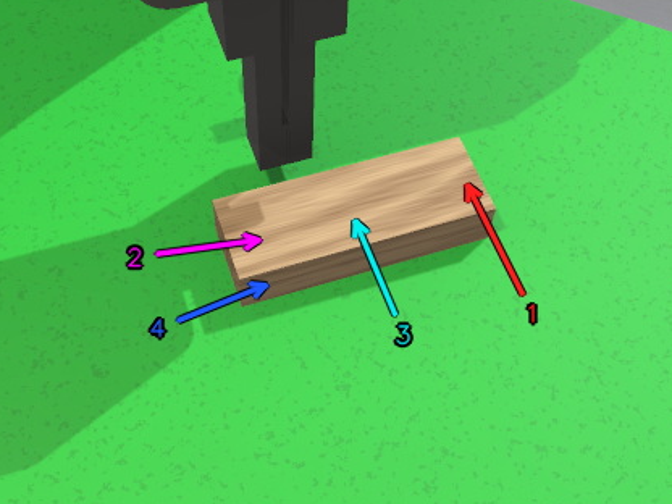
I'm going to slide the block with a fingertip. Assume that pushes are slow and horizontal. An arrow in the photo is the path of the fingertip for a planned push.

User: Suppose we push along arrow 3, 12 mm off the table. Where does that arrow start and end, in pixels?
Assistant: From [394, 314] to [355, 221]

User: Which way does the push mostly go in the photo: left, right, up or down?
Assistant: up

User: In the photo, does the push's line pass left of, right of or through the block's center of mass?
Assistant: Through it

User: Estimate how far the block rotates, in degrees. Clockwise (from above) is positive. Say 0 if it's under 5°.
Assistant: 0
